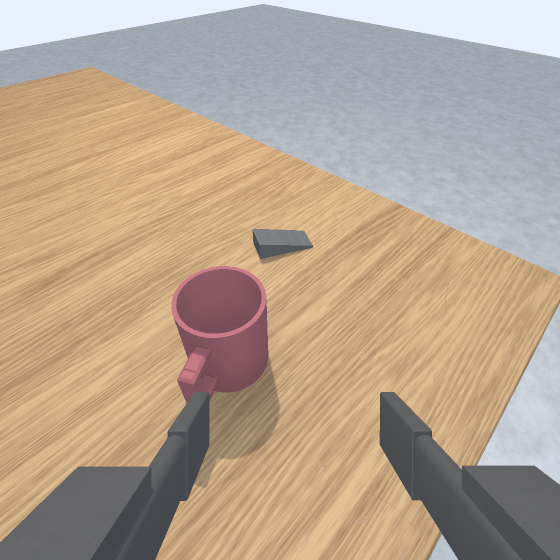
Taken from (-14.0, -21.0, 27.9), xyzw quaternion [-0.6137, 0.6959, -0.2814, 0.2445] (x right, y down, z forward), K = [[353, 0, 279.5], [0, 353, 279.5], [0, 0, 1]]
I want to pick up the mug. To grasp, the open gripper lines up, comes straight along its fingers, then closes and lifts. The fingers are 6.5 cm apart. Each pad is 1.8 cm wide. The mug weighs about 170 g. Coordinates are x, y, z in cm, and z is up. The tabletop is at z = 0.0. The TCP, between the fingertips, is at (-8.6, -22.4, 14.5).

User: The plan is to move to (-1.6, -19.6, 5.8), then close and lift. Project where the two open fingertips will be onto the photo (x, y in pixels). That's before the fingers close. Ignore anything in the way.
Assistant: (187, 374) and (281, 374)

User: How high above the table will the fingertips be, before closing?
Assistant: 5.8 cm

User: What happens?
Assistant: A finger hits the mug on the way in.
